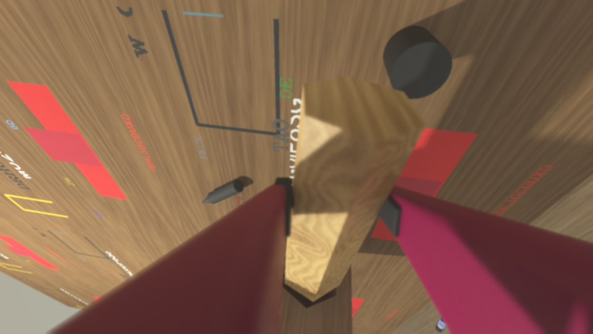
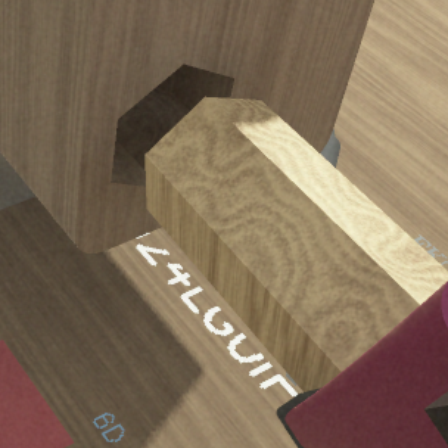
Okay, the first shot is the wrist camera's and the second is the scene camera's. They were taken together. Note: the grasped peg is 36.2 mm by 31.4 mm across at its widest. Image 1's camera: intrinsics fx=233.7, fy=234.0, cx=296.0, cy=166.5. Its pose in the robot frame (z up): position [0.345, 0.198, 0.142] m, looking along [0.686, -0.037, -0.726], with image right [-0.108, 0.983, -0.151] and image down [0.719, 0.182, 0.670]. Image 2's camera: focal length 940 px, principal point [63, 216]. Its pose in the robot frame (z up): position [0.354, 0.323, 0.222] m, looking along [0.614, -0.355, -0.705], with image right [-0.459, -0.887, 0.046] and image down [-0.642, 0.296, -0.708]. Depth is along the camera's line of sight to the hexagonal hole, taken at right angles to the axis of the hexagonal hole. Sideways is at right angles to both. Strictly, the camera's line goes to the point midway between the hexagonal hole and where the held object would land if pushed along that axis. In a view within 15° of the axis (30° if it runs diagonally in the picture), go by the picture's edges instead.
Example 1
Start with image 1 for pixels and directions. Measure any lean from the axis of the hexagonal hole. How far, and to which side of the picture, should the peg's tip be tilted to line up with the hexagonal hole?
1.8° to the right
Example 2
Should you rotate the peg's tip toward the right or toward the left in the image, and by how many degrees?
Toward the right, 1.8°
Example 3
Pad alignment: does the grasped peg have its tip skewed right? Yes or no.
No
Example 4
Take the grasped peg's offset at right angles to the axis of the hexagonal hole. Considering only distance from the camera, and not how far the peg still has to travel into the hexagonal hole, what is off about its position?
It is too close to the camera
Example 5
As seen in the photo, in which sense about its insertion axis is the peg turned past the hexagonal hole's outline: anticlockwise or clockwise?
anticlockwise
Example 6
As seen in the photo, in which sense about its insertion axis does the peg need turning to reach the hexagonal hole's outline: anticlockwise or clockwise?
clockwise
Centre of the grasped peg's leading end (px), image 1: [311, 268]
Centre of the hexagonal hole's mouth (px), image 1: [310, 274]
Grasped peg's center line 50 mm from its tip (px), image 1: [325, 220]
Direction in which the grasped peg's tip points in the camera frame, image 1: [-0.08, 0.72, 0.68]
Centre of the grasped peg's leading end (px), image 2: [203, 155]
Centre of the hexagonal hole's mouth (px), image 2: [172, 130]
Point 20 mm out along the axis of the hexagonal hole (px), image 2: [223, 180]
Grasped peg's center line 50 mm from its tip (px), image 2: [346, 303]
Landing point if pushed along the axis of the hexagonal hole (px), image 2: [173, 126]
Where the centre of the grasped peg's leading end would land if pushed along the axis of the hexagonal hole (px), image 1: [309, 276]
